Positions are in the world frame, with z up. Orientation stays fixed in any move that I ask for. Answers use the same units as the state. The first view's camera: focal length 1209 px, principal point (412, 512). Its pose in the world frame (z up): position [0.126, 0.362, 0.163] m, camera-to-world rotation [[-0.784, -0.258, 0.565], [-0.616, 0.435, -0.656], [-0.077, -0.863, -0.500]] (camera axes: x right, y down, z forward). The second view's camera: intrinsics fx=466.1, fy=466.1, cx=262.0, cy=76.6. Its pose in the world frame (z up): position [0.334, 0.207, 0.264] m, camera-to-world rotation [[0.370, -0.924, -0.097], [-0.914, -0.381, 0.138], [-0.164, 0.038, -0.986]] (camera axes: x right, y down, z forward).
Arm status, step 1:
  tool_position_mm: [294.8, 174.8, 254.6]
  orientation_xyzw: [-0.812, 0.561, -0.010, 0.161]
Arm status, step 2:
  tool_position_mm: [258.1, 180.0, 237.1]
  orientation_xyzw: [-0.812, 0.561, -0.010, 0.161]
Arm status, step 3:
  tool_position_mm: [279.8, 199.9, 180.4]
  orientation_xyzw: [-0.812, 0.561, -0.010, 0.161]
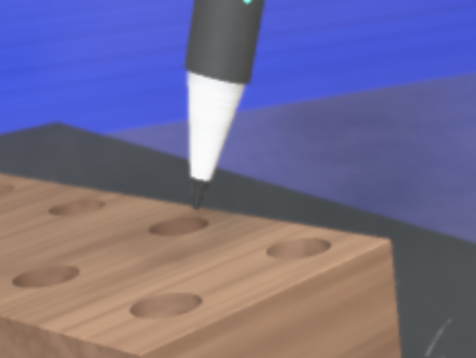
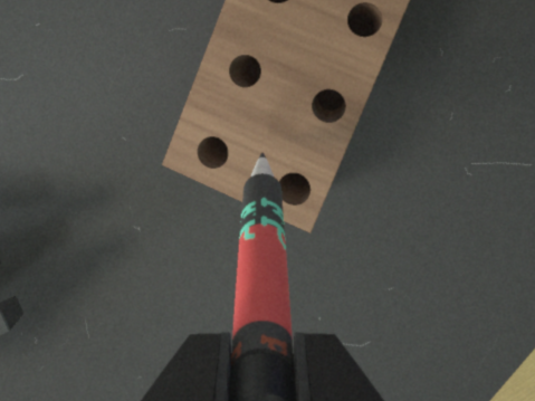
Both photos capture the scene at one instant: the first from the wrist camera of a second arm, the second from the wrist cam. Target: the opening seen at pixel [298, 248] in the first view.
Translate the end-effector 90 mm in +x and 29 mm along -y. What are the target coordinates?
[369.8, 170.9, 180.4]
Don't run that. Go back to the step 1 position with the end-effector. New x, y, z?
[294.8, 174.8, 254.6]
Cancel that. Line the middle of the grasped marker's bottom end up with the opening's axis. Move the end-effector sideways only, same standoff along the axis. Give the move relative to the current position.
[-9.9, -14.9, 0.0]
